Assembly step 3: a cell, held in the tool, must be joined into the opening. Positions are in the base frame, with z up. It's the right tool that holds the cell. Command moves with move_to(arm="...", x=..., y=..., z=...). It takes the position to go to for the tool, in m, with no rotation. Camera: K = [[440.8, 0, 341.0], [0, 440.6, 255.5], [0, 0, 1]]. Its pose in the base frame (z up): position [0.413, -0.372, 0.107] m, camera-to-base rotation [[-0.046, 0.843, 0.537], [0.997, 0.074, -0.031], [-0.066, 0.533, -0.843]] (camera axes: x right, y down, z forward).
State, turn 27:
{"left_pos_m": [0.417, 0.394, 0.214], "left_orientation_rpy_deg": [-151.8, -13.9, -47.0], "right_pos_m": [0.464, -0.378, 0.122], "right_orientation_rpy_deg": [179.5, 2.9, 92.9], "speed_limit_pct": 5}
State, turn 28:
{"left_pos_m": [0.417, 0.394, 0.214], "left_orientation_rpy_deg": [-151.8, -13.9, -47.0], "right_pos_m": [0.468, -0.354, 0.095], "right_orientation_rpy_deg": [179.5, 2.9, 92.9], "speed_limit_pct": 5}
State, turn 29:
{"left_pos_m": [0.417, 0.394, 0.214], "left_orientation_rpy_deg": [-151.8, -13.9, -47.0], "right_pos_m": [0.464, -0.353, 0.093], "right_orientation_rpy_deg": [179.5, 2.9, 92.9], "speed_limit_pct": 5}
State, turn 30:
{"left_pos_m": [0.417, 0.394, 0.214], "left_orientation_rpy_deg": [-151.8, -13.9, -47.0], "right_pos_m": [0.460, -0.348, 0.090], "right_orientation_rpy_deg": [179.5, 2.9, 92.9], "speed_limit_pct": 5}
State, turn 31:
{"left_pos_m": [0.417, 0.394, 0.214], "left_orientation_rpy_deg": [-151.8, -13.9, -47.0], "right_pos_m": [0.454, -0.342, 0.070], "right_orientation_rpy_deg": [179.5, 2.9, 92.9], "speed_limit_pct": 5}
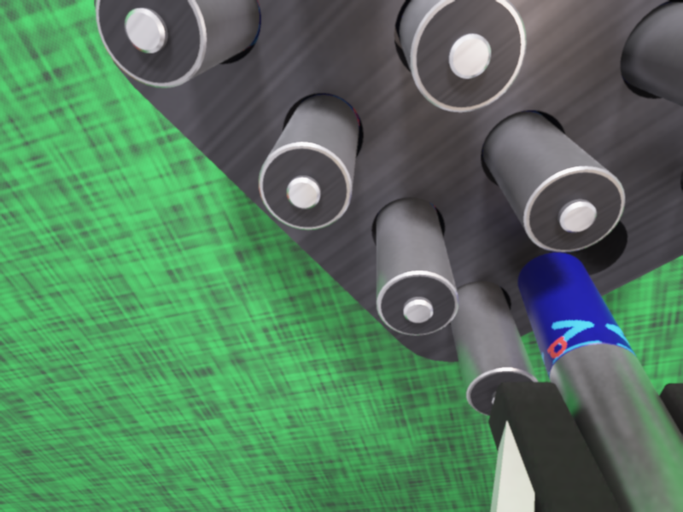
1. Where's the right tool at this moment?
[0.454, -0.342, 0.070]

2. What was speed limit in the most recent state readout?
5%

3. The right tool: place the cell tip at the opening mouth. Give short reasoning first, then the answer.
Now at [0.454, -0.342, 0.070]
Move by [-0.005, 0.006, -0.003]
x: 0.454 - 0.005 = 0.449
y: -0.342 + 0.006 = -0.336
z: 0.070 - 0.003 = 0.067
Answer: move_to(arm="right", x=0.449, y=-0.336, z=0.067)

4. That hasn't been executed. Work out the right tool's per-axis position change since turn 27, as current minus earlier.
[-0.010, 0.036, -0.052]
